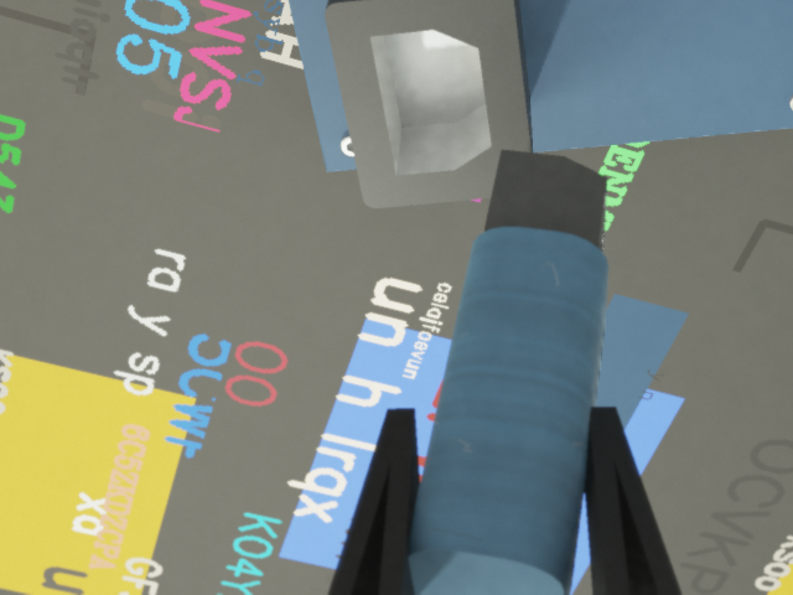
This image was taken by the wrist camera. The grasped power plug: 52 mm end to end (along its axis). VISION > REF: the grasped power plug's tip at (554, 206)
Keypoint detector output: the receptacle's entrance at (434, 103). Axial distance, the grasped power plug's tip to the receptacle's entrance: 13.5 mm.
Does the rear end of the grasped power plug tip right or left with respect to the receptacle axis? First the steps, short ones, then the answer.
Tip at (554, 206)
50 mm back along its center line: (490, 578)
If it were straight, that would be at (577, 506)
The difference has a component of 83.8 px left
At about 9.69 px/mm, that's 83.8 / 9.69 = 8.6 mm
Its rear end leans asin(8.6 / 50) = 10° that way, so its tip points right
Answer: left
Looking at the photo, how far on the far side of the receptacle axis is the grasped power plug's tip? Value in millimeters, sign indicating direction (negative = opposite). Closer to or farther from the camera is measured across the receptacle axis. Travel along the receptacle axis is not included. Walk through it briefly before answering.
Tip at (554, 206), receptacle at (434, 103)
Gap along the axis ≈ 13.5 mm
Pushed straight in, it lands at (550, 149)
Its miss has a component of 46.9 px to the far side
Scale that way ≈ 5.97 px/mm
Offset = 46.9 / 5.97 = 7.9 mm
Answer: 7.9
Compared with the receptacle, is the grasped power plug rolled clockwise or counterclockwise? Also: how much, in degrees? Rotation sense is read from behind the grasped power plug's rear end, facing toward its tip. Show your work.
Across its tip, its midline runs from (504, 200) to (605, 212)
Matched to the receptacle, that would run from (504, 203) to (605, 209)
So it's rolled about 6° clockwise
Answer: clockwise, 6 deg
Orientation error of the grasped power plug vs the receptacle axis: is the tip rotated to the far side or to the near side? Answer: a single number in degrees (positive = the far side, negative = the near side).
-18
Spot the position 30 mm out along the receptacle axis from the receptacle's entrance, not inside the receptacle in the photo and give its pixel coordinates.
(424, 235)
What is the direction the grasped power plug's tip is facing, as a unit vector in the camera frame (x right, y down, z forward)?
[0.18, -0.76, 0.63]
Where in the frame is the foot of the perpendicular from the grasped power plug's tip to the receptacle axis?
(430, 157)
